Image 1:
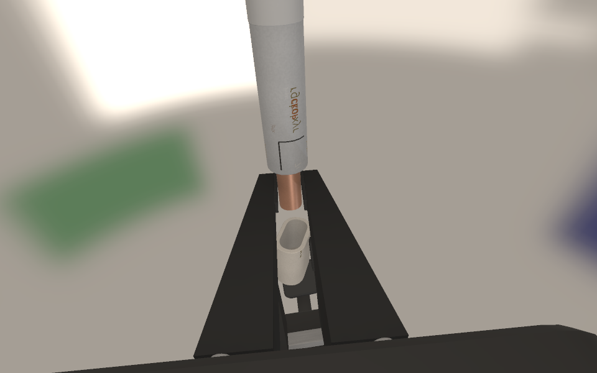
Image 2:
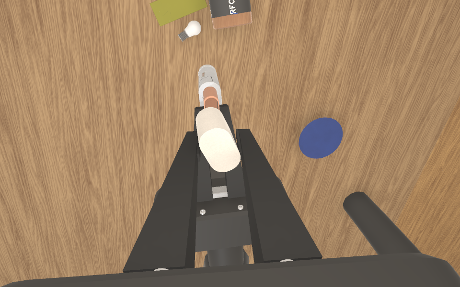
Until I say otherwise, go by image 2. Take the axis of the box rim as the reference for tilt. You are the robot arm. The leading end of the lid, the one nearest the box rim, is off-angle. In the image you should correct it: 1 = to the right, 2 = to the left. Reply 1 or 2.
1

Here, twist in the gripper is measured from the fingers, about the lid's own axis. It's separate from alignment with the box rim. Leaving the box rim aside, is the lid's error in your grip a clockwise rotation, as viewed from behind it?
No

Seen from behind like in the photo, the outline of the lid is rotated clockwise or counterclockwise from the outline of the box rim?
counterclockwise
